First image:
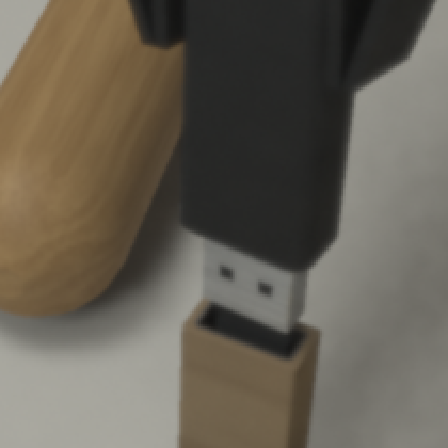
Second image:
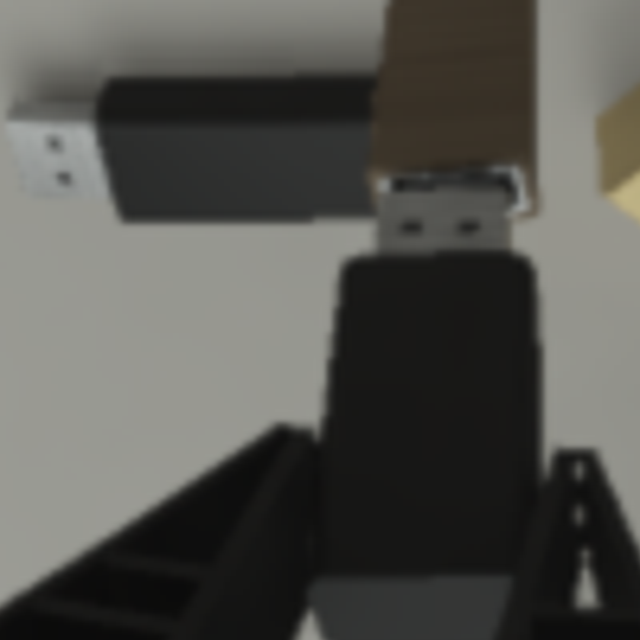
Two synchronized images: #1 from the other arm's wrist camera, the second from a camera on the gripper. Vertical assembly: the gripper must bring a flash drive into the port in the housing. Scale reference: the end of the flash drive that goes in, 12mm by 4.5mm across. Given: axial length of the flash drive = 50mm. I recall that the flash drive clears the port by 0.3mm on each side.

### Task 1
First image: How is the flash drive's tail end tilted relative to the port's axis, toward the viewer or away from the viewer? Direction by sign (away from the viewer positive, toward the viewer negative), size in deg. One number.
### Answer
1
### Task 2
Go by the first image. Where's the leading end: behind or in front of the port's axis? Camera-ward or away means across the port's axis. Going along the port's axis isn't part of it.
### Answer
Behind
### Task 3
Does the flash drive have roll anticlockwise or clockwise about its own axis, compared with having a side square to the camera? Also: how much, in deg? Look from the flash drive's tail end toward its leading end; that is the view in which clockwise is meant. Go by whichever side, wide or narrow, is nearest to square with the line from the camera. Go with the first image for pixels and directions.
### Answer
27° clockwise
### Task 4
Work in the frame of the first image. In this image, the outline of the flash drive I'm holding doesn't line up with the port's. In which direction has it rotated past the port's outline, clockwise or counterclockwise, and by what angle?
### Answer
Clockwise, 4°.
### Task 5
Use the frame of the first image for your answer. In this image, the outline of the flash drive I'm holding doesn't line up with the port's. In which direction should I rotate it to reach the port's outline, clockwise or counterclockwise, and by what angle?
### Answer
Counterclockwise, 4°.
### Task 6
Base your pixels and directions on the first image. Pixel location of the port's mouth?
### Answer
(251, 329)
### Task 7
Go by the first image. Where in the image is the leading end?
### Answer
(252, 305)
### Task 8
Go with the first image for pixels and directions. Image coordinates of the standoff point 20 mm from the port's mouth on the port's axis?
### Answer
(260, 203)
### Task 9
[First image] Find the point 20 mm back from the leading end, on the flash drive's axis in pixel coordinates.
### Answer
(262, 175)
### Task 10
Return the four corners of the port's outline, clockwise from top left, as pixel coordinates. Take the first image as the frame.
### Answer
(215, 299), (306, 333), (289, 359), (196, 324)
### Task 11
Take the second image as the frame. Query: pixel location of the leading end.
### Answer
(445, 206)
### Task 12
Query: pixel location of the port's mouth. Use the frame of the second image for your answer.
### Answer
(453, 194)
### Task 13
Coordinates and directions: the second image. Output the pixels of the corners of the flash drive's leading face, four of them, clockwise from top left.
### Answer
(379, 190), (506, 186), (511, 222), (385, 225)
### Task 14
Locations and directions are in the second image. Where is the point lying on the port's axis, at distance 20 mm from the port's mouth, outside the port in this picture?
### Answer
(448, 336)
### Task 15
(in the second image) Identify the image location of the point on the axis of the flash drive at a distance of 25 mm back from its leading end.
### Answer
(436, 389)
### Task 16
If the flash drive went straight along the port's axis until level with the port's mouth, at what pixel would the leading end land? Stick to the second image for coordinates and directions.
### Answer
(446, 187)
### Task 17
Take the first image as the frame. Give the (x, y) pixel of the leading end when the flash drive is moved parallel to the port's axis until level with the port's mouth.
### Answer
(251, 322)
